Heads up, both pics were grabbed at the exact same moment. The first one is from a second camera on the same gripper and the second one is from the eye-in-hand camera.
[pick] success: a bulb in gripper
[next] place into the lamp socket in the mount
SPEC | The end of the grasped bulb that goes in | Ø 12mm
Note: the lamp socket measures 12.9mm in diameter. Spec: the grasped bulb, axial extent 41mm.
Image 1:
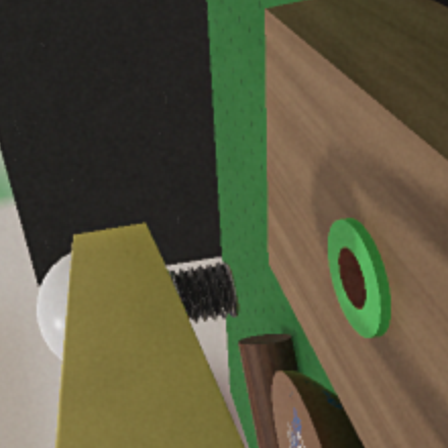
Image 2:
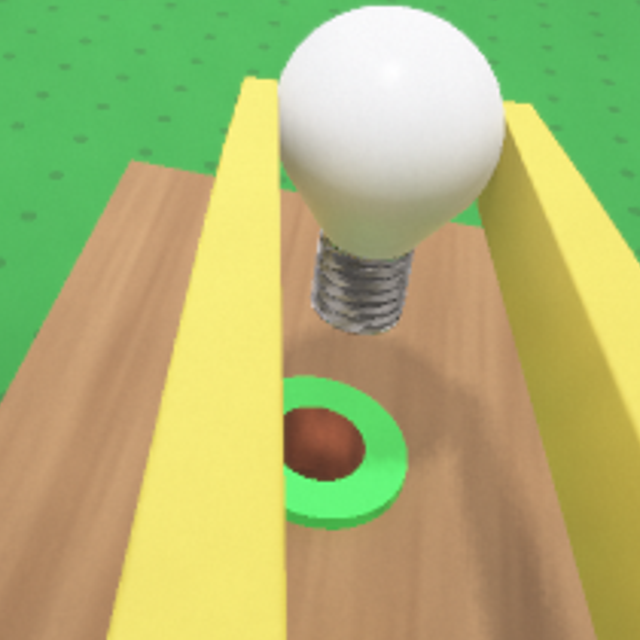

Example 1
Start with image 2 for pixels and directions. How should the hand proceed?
Move the bulb 2.0 mm left. Then guide it straight in.

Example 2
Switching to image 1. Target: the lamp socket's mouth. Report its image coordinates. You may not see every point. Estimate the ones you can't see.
(351, 278)

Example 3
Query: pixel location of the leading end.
(231, 288)

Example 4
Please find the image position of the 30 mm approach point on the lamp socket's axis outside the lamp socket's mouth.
(202, 300)

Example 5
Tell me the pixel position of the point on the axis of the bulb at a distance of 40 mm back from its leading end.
(42, 318)

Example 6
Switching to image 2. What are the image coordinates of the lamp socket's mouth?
(318, 442)

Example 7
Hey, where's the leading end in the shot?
(356, 305)

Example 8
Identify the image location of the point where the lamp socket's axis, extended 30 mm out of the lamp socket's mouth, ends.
(346, 264)

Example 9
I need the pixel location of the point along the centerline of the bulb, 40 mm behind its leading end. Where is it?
(402, 24)

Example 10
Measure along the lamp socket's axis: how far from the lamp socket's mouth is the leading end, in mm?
23.9 mm

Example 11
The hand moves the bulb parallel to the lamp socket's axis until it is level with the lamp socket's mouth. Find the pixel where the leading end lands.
(333, 445)

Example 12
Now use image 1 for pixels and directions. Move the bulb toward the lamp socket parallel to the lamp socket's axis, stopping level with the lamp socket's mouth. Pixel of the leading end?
(352, 270)

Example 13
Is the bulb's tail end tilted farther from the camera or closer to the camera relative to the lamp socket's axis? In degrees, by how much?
0 degrees
